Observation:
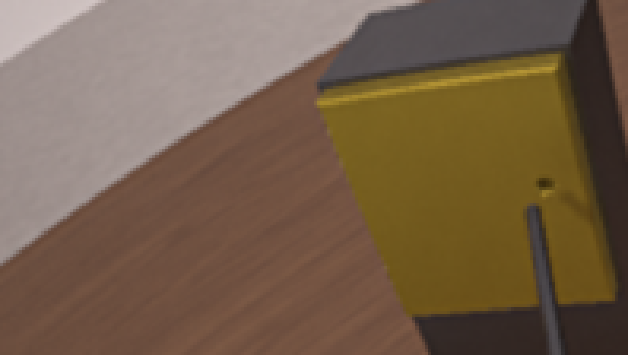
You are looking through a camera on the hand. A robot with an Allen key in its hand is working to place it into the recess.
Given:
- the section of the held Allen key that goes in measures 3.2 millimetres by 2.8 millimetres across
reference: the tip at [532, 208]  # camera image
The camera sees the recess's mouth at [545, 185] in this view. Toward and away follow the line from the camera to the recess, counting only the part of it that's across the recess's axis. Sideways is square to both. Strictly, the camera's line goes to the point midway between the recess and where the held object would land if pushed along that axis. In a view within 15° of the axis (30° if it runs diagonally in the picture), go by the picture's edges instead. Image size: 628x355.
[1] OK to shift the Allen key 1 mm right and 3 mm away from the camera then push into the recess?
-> No. Tilt the Allen key's rear end 18° left and 5° towards the camera, pivoting on its tip. Then make that move, and push it straight in.
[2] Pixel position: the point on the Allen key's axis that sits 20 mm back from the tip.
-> [546, 291]
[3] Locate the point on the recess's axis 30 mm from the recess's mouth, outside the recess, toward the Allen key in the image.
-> [516, 287]
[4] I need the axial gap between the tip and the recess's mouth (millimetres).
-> 11
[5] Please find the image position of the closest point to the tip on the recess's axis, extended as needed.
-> [535, 221]
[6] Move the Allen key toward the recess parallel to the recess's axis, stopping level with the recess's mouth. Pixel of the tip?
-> [543, 173]
